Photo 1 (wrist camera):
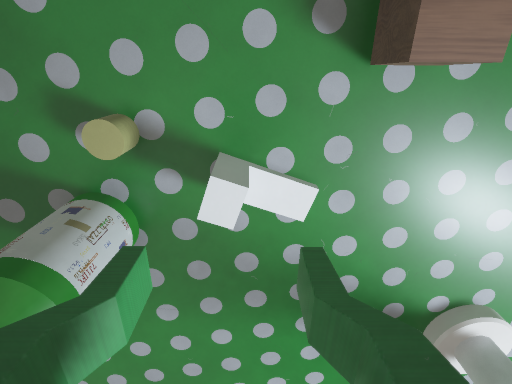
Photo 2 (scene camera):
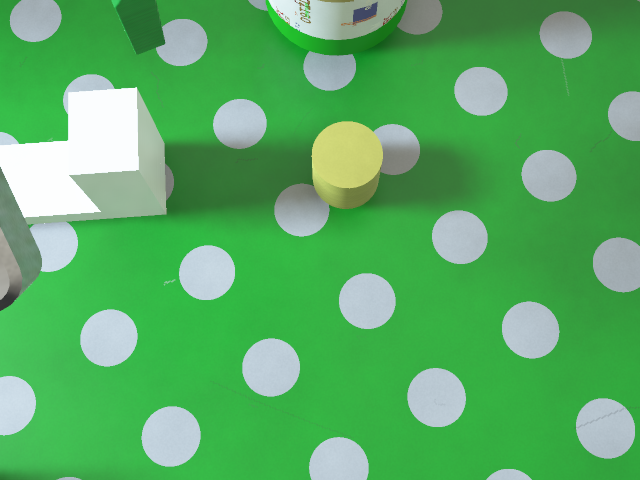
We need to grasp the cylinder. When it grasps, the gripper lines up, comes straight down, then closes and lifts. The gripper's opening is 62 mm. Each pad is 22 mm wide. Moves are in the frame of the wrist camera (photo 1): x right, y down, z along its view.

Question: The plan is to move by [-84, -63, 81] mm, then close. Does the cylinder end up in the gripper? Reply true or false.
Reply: true

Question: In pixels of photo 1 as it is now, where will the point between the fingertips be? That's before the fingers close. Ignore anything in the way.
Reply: [121, 148]

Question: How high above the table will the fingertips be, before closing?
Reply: 25 mm

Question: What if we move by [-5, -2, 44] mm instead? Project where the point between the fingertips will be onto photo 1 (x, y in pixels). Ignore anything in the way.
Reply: [224, 242]

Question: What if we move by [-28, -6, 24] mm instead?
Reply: [175, 243]
